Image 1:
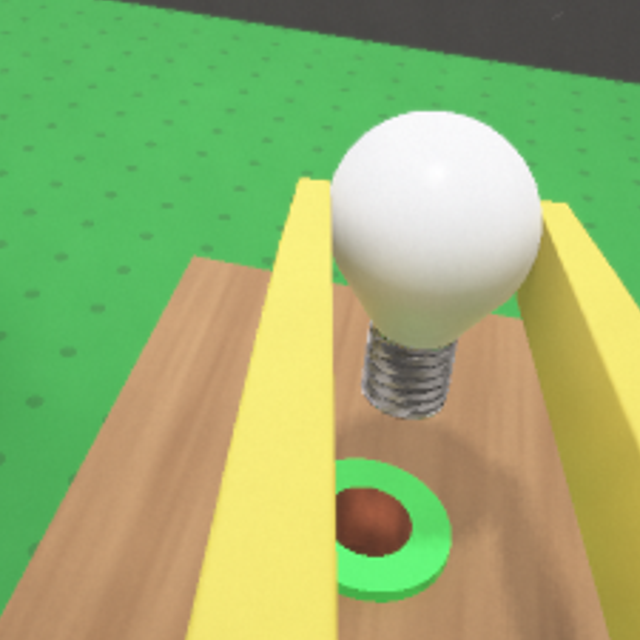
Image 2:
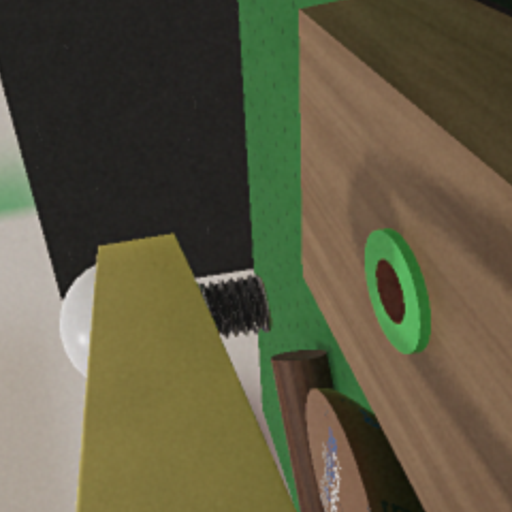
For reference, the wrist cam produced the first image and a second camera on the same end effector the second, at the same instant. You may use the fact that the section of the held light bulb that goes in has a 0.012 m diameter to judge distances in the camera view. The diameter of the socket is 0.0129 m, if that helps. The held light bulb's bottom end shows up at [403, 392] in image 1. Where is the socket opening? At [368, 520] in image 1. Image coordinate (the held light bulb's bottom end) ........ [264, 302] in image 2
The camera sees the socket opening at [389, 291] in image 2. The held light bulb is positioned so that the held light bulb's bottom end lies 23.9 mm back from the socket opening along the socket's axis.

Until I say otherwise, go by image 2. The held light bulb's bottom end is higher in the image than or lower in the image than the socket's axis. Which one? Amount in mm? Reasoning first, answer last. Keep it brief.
Leading end at [264, 302], socket at [389, 291]
Gap along the axis ≈ 23.9 mm
Pushed straight in, it lands at [390, 283]
Its miss has a component of 8.0 px toward the top of the picture
Scale that way ≈ 5.29 px/mm
Offset = 8.0 / 5.29 = 1.5 mm
=> 1.5 mm higher

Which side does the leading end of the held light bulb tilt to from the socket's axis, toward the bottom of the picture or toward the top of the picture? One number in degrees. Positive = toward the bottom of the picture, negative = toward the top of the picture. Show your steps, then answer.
Leading end at [264, 302]
30 mm back along its center line: [113, 325]
If it were straight, that would be at [113, 325]
The difference has a component of 0.1 px toward the top of the picture
At about 5.01 px/mm, that's 0.1 / 5.01 = 0.0 mm
Its back end leans asin(0.0 / 30) = 0° that way
=> 0

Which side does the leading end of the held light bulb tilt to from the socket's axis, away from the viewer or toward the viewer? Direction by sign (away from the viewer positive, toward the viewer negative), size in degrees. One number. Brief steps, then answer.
If it were straight, the held light bulb would be seen about 80° from end-on
It's seen about 80° from end-on
Its back end leans 80 - 80 = 0°
=> 0

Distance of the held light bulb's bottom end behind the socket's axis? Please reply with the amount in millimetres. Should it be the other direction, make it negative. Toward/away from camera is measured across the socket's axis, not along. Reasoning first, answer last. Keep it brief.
Image 2: leading end at [264, 302], socket at [389, 291]
Image 1: leading end at [403, 392], socket at [368, 520]
Let g be the gap along the axis, d the offset away from image 2's camera, and s the offset downward in image 2
s ≈ -1.5 mm
In image 2 it looks 22.2 mm out along the axis: 0.95 g + 0.33 d = 22.2
In image 1 it looks 2.0 mm across the axis (right is positive): -0.67 d - 0.74 s = 2.0
Solving: g = 23.8 mm, d = -1.3 mm
=> -1.3
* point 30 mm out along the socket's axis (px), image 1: [394, 353]
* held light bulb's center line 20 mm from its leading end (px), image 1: [423, 268]
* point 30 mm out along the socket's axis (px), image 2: [233, 315]
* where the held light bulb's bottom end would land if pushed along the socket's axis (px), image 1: [381, 523]
